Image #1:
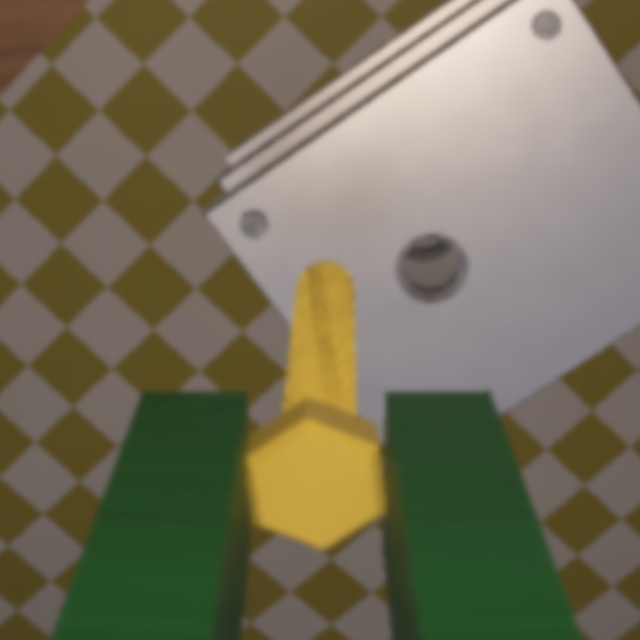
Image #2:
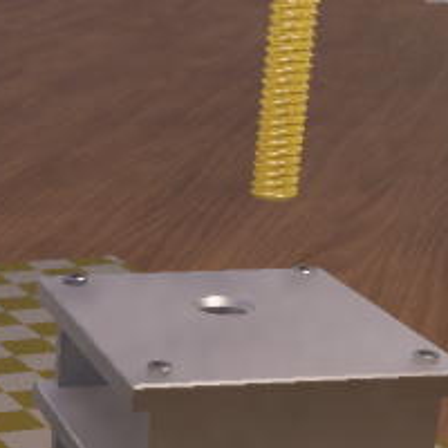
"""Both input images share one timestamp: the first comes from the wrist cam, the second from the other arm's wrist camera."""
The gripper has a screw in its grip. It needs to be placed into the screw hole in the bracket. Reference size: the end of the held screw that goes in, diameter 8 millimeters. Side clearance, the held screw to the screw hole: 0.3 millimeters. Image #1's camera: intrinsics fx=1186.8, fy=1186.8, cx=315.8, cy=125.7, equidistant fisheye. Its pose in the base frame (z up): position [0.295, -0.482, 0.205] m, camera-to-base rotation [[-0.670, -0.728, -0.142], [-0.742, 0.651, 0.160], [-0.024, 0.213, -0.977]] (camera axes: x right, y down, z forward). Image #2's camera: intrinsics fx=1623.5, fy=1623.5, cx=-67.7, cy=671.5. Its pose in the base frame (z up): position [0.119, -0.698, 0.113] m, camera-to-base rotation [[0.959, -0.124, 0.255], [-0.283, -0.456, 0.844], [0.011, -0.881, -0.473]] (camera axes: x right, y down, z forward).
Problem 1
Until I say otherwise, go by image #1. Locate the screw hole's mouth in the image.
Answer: x=432, y=268

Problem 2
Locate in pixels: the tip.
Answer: x=325, y=287

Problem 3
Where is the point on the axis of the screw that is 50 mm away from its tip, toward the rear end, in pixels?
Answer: x=316, y=465

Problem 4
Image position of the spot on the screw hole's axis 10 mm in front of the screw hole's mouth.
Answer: x=437, y=292

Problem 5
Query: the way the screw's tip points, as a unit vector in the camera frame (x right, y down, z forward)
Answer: [0.02, -0.21, 0.98]

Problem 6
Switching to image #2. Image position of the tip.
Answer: x=273, y=195

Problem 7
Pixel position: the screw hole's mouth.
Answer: x=223, y=305

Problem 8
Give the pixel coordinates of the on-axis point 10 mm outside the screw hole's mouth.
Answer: x=228, y=246

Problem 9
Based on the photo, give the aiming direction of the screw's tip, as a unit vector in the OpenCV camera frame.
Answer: [-0.01, 0.88, 0.47]

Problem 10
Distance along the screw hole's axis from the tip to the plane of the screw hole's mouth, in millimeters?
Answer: 15.6 mm

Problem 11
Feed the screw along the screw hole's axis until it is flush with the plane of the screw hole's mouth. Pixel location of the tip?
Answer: x=263, y=286

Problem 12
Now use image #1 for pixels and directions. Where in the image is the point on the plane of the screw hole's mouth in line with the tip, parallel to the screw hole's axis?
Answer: x=327, y=250

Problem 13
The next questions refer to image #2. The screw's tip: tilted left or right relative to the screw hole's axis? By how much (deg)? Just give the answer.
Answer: 0°

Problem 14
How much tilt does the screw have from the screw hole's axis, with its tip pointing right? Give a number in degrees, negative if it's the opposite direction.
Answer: 0

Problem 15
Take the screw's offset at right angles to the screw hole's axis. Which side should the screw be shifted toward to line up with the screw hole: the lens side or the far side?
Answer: the lens side

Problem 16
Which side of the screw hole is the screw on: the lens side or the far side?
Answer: the far side
